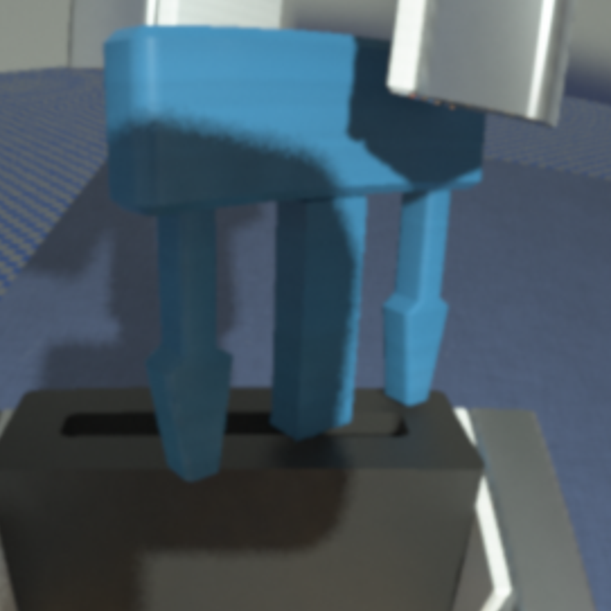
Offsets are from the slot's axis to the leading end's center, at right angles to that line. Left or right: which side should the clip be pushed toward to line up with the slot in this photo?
left

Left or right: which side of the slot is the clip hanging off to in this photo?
right

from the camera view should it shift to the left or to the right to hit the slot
to the left

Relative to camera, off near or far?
Near

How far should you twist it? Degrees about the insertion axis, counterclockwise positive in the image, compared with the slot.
-35

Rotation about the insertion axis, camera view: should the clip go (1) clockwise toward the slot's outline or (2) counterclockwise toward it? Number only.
1

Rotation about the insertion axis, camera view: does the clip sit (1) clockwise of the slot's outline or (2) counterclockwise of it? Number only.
2
